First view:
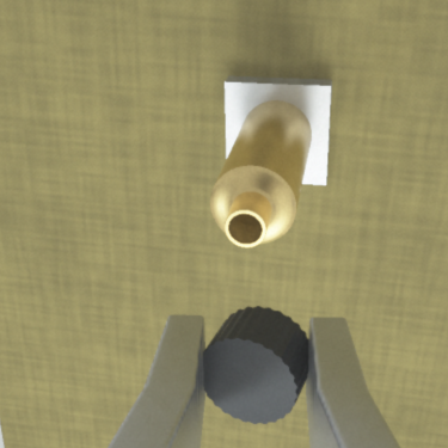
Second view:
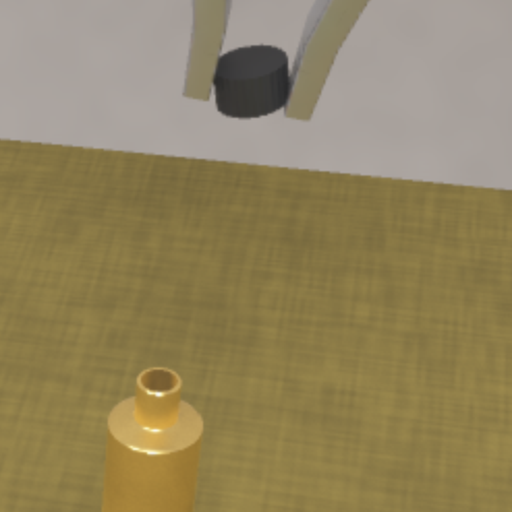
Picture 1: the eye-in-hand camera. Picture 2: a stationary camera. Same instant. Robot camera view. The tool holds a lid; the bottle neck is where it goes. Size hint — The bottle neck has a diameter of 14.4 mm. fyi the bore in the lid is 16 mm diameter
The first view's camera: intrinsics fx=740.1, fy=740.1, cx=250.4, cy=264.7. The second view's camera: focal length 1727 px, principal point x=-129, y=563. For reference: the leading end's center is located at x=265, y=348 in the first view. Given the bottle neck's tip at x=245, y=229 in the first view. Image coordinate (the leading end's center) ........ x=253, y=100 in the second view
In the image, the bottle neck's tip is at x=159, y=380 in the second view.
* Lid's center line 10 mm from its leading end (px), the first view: x=250, y=375
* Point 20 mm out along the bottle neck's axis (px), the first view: x=235, y=258
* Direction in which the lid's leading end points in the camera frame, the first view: [0.34, -0.47, 0.82]
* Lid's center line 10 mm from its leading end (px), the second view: x=250, y=69
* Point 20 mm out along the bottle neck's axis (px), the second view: x=163, y=330
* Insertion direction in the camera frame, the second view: [0.04, 0.72, 0.69]
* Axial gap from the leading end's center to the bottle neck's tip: 90.5 mm
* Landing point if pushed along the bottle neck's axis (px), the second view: x=222, y=350
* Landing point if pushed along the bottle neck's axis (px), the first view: x=302, y=178
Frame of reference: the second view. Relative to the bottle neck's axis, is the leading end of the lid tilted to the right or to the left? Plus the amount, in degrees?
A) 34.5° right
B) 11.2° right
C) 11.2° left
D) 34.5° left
B
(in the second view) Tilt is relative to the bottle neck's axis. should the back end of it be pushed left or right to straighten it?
right
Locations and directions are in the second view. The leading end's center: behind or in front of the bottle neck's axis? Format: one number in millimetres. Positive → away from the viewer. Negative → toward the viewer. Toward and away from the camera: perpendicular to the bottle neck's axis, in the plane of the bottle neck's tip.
19.0
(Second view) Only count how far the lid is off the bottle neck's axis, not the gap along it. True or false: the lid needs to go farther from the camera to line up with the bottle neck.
False
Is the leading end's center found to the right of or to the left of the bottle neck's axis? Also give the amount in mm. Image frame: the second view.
19.2 mm right
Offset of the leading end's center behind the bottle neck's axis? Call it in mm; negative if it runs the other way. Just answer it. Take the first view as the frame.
-23.3
